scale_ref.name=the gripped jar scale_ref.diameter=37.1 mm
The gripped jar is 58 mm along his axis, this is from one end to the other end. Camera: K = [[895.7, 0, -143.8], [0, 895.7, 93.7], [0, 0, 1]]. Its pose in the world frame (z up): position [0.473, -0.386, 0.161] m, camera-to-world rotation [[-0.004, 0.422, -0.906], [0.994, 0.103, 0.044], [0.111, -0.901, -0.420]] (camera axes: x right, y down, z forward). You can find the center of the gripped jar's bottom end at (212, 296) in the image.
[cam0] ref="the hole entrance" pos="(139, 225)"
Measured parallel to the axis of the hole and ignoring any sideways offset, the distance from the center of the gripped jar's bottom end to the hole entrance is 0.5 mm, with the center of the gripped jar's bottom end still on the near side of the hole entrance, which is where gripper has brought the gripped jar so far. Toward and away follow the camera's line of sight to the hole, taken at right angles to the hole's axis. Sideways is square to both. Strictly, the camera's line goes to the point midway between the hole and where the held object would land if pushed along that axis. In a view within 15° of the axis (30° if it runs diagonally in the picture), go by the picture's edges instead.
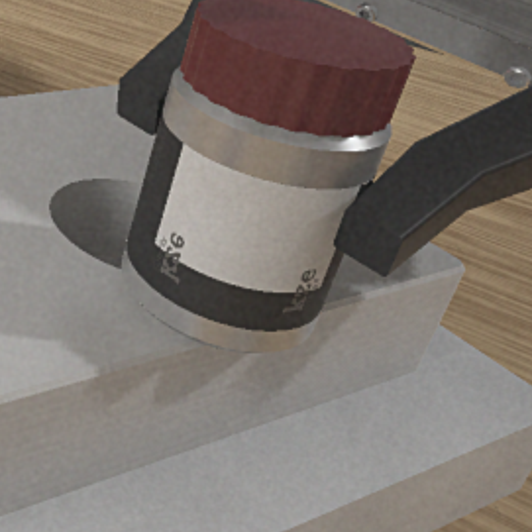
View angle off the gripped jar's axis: 57 deg
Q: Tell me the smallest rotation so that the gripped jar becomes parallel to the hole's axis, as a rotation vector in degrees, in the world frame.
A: [-1, -1, 0]
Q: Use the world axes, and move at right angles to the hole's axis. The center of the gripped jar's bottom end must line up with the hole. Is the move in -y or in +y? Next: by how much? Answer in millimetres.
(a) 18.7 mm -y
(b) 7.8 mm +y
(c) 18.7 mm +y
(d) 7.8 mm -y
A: d
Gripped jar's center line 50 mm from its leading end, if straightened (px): (290, 70)
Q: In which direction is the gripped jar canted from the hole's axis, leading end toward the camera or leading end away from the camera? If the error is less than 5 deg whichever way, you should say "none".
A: none
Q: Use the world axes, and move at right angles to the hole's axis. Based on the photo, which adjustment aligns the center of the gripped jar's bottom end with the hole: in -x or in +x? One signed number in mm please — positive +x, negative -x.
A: -25.2
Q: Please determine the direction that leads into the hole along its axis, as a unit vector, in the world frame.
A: [0.00, 0.00, -1.00]
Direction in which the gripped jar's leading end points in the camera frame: [-0.10, 0.90, 0.43]
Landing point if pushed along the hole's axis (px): (211, 298)
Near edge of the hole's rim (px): (120, 269)
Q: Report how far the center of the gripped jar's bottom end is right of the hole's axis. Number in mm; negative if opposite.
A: 18.2
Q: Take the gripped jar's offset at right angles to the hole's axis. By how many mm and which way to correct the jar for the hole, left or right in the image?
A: 18.2 mm left
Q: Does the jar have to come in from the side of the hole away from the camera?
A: No
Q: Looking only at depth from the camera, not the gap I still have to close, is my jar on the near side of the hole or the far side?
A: It's on the near side.
